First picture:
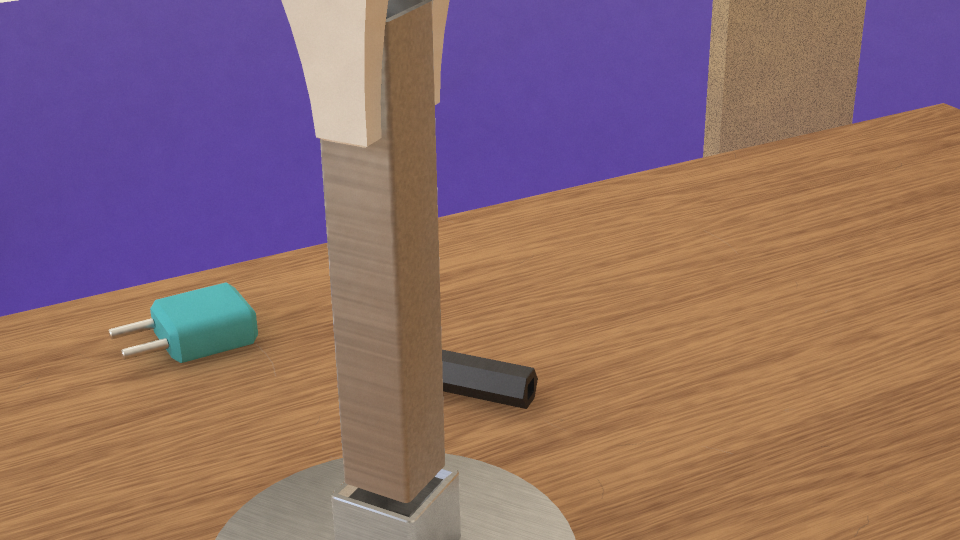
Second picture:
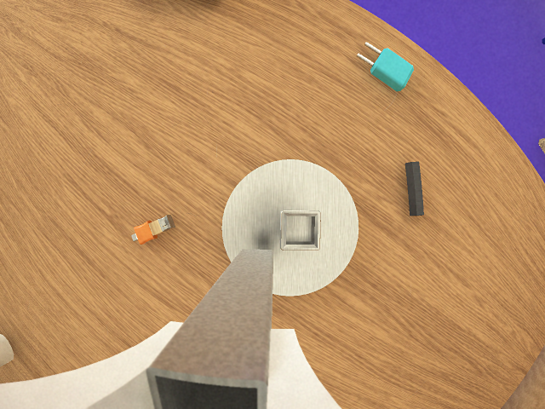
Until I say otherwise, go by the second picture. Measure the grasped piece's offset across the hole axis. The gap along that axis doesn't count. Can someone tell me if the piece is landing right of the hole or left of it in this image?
It's landing left of it.
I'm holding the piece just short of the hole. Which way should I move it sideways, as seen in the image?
Right.
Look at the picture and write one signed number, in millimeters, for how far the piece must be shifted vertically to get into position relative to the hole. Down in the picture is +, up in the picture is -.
-19.0 mm
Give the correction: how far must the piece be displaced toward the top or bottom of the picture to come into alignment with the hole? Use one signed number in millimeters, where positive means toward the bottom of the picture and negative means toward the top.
-19.0 mm
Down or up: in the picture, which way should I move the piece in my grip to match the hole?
up
